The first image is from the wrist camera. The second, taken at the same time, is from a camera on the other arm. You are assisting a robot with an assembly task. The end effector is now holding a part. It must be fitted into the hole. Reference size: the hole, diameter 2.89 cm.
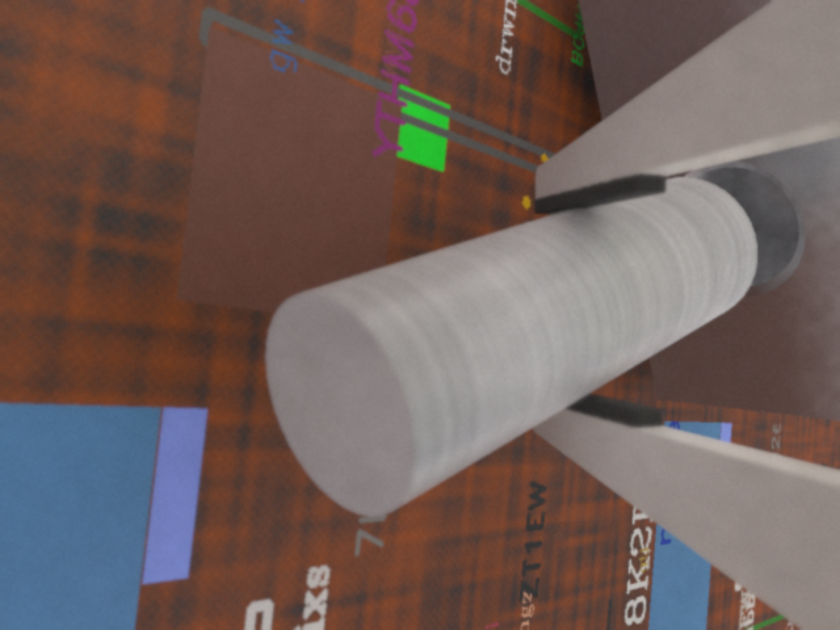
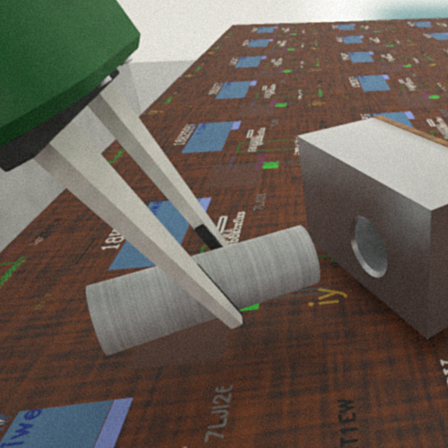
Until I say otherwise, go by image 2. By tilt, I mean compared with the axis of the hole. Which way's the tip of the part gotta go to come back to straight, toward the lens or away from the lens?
Away

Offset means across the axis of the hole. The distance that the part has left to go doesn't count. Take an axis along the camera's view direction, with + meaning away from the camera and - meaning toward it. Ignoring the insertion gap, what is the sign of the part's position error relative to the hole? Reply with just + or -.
+

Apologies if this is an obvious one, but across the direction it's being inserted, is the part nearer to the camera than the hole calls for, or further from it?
further

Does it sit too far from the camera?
Yes.

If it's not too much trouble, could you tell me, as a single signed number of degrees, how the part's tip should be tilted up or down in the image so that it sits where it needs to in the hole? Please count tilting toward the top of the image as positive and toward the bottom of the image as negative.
+4°

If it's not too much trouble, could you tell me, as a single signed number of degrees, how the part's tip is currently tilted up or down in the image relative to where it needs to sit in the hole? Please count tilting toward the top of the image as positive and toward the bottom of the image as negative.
-4°

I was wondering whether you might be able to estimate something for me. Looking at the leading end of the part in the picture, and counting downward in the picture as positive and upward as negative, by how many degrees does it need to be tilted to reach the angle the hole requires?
-4°

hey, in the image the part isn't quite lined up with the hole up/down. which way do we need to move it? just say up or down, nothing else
down

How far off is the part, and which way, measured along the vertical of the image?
7.5 mm toward the top
